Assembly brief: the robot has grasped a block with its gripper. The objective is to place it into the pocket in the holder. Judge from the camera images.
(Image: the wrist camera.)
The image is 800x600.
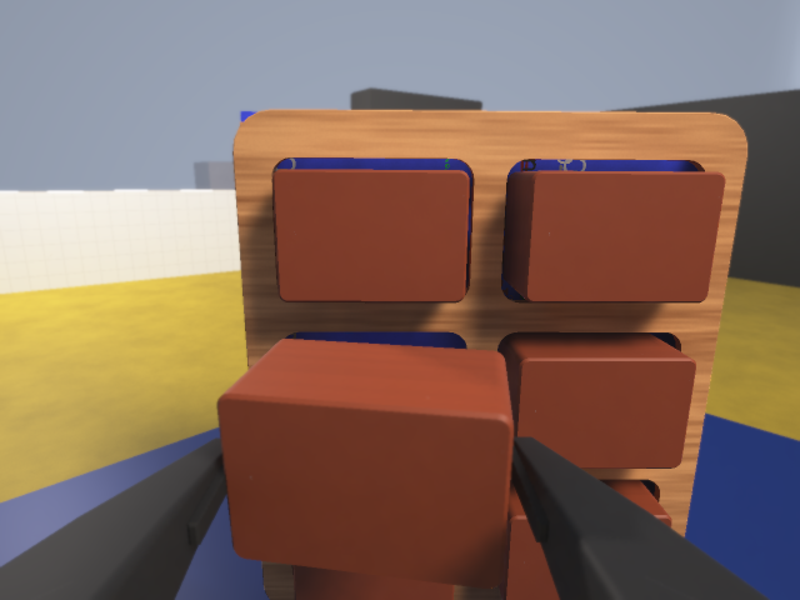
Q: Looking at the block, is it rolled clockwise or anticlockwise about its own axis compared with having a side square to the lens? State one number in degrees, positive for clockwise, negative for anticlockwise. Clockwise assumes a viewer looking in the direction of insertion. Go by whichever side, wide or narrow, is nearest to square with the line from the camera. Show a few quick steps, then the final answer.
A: Across its leading end, its midline runs from [283, 407] to [497, 424]
Square to the camera, that would run from [286, 379] to [491, 452]
So it's rolled about 17° anticlockwise
Answer: -17
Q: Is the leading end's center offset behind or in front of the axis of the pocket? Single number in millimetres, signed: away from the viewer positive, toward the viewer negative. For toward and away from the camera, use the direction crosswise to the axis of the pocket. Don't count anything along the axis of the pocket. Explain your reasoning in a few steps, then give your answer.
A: Leading end at [387, 415], pocket at [374, 395]
Gap along the axis ≈ 48.3 mm
Pushed straight in, it lands at [388, 352]
Its miss has a component of 43.3 px toward the viewer
Scale that way ≈ 2.59 px/mm
Offset = 43.3 / 2.59 = 16.7 mm
Answer: -16.7
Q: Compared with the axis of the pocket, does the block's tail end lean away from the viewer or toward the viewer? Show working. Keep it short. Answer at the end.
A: If it were straight, the block would be seen about 27° from end-on
It's seen about 31° from end-on
Its tail end leans 31 - 27 = 4° away from the viewer, so its leading end points toward the viewer
Answer: Away
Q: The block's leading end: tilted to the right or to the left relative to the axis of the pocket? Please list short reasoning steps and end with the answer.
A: Leading end at [387, 415]
30 mm back along its center line: [362, 487]
If it were straight, that would be at [386, 482]
The difference has a component of 23.6 px to the left
At about 4.85 px/mm, that's 23.6 / 4.85 = 4.9 mm
Its tail end leans asin(4.9 / 30) = 9° that way, so its leading end points to the right
Answer: Right
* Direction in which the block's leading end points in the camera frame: [0.15, -0.28, 0.95]
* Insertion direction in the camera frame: [-0.02, -0.24, 0.97]
